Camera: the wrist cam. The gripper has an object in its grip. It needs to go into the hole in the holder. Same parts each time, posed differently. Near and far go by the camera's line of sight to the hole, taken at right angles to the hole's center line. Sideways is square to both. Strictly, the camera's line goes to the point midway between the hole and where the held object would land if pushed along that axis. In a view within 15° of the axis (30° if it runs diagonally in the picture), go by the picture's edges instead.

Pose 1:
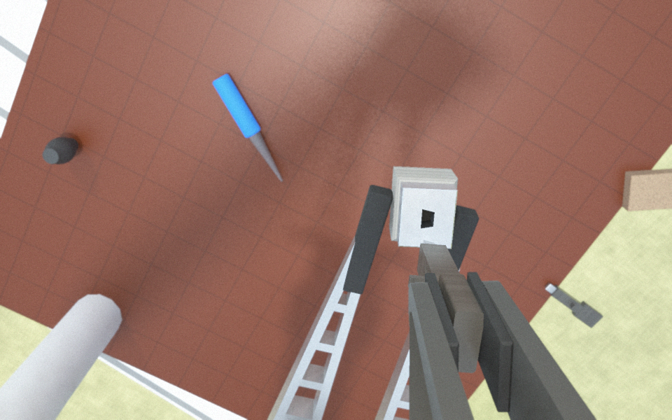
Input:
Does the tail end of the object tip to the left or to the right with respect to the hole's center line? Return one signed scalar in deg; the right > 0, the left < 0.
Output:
1
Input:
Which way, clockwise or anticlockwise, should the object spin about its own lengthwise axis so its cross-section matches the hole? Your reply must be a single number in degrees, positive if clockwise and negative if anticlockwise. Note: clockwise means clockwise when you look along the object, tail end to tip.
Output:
-2
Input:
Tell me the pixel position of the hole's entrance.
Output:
(427, 219)
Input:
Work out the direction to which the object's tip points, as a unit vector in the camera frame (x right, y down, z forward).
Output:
[0.01, -0.28, 0.96]
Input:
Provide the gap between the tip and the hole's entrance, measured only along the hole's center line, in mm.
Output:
10.4

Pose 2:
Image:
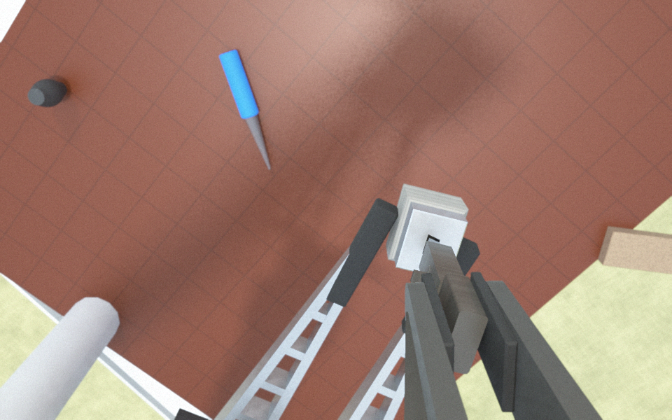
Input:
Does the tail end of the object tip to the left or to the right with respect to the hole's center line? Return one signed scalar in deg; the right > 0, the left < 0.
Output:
0
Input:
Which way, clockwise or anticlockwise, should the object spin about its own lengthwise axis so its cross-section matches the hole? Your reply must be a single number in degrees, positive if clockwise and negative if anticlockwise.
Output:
0
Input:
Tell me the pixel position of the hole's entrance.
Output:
(431, 245)
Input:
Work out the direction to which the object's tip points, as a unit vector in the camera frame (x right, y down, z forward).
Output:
[0.04, -0.29, 0.96]
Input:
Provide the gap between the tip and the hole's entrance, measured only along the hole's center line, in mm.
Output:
1.9

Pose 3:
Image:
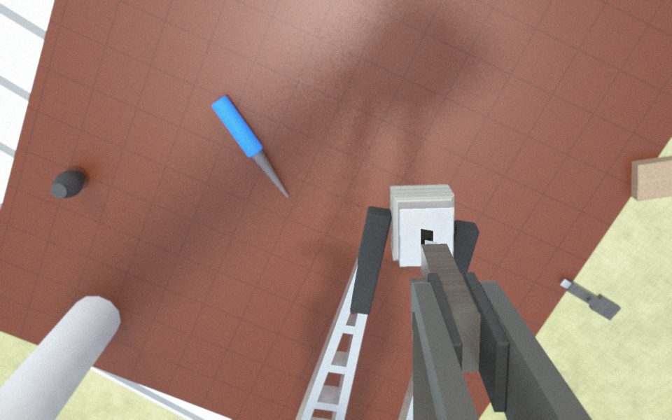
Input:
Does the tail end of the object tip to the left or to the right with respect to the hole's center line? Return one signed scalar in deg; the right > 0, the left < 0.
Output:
0
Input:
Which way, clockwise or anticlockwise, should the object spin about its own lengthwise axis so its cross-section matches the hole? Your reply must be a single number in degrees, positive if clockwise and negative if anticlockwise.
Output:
0
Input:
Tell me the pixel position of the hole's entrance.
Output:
(426, 238)
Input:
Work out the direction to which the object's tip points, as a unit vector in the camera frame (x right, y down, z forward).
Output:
[0.03, -0.28, 0.96]
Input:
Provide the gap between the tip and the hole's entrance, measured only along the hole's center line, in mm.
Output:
9.2

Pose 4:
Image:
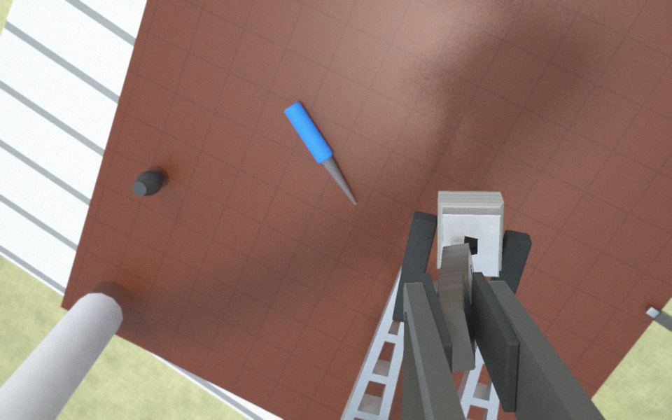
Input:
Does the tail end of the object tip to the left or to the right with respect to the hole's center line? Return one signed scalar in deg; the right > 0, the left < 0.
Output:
-2
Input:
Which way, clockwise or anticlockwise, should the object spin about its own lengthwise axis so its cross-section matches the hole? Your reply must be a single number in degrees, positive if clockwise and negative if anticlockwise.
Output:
12
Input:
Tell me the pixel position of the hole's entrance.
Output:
(470, 246)
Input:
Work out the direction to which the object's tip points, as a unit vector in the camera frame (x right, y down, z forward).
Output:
[0.22, -0.28, 0.94]
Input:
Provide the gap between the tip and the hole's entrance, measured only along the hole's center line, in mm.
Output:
1.4

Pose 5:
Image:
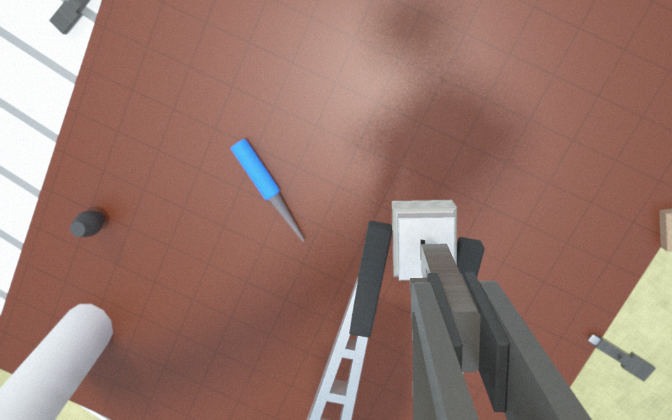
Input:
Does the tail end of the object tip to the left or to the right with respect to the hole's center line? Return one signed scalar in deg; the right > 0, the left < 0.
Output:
3
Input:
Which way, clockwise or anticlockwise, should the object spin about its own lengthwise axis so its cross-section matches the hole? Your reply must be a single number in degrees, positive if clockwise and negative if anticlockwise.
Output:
0
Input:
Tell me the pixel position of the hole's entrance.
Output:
(426, 249)
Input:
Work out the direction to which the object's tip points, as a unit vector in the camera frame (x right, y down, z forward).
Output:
[0.03, -0.28, 0.96]
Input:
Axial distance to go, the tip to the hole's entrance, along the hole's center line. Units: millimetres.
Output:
Hard to tell when looking along the axis: roughly 0 to 16 mm. A side view would settle it.

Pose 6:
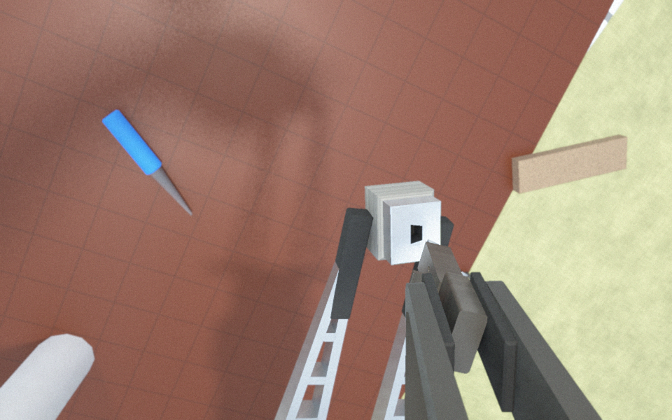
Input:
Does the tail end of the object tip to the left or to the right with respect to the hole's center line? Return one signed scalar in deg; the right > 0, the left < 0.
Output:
-15
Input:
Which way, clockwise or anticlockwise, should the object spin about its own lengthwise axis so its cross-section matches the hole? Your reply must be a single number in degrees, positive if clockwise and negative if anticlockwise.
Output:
-16
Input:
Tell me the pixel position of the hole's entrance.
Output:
(416, 233)
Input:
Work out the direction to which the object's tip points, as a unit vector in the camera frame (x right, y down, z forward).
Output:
[0.03, -0.28, 0.96]
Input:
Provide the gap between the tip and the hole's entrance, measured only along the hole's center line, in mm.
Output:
11.3

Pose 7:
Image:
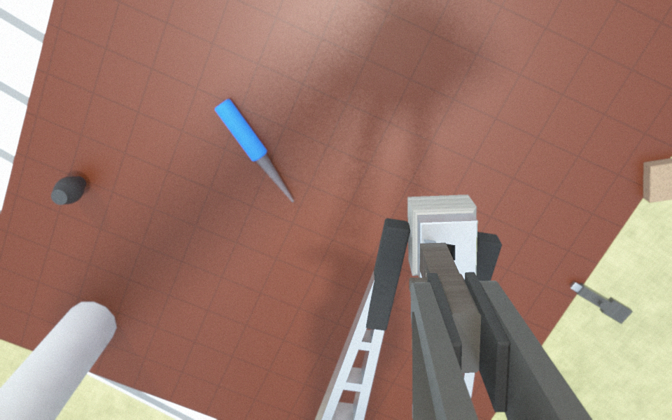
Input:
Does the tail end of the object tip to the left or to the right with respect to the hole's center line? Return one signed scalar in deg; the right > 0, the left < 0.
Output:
0
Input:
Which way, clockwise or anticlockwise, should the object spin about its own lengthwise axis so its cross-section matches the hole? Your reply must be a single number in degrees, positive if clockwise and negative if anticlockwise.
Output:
0
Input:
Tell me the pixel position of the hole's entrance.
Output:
(448, 252)
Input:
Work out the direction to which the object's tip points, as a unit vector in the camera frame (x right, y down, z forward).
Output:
[0.02, -0.29, 0.96]
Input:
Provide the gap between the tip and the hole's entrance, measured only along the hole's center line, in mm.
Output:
0.2
